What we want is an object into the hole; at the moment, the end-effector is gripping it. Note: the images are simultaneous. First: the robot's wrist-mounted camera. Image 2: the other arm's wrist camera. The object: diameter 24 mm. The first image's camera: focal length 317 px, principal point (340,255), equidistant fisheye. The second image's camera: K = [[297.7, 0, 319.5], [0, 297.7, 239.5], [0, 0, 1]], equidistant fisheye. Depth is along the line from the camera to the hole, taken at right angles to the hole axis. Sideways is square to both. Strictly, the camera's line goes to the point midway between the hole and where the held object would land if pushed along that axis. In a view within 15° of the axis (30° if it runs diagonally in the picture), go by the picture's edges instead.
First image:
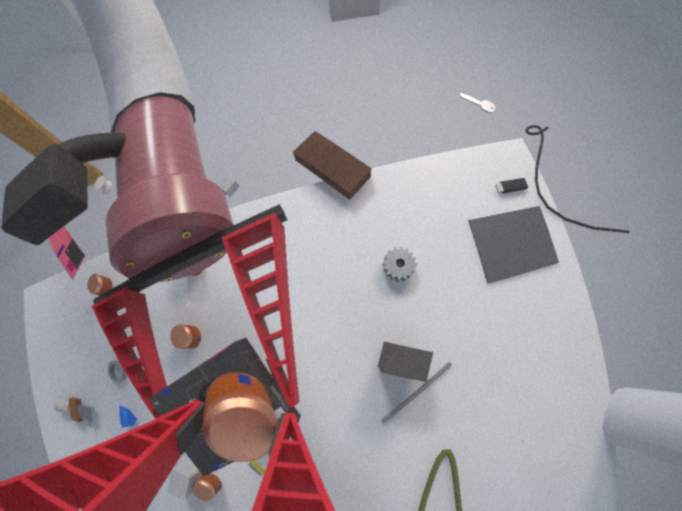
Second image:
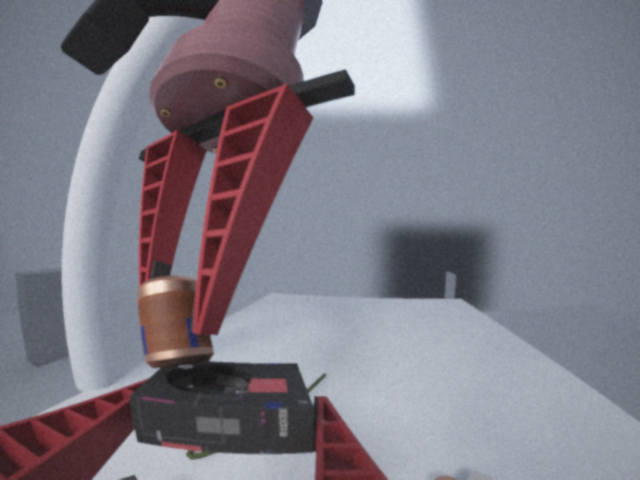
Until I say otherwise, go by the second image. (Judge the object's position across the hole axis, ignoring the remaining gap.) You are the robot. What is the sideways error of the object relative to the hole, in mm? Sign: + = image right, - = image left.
-9.4 mm

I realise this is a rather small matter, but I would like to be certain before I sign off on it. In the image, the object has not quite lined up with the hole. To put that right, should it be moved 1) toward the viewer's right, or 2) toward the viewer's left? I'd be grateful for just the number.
1

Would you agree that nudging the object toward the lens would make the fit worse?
Yes

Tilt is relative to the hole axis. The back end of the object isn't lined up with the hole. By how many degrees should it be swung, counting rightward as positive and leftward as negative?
+8°

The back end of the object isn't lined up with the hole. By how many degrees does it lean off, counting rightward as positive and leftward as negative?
-8°

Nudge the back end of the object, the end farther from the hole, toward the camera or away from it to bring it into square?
Toward the camera
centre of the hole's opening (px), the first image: (229,412)
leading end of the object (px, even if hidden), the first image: (237,399)
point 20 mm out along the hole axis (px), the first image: (211,430)
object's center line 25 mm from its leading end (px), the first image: (241,430)
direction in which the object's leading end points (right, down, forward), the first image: [-0.35, 0.03, 0.94]
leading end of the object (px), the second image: (181,364)
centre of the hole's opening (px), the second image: (209,377)
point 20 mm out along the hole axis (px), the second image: (207,320)
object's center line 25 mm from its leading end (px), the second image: (170,293)
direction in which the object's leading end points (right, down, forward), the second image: [0.25, 0.90, -0.35]
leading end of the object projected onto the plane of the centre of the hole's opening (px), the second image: (182,378)
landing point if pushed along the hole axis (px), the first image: (240,395)
